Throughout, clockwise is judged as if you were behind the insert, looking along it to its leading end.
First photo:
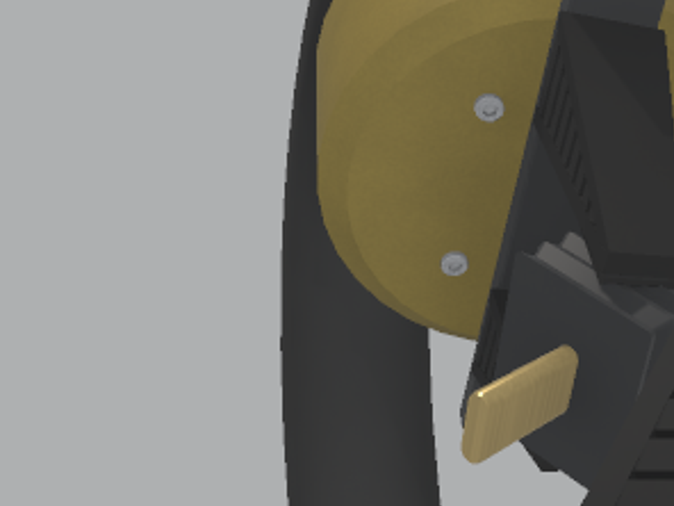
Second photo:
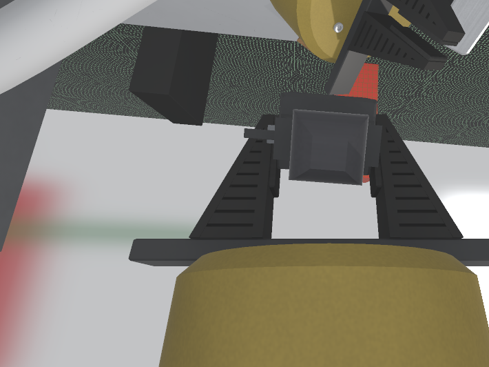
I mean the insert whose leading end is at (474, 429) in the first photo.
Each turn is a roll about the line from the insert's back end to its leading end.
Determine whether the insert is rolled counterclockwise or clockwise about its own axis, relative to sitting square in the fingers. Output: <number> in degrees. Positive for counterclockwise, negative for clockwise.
-4

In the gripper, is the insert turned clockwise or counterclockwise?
clockwise
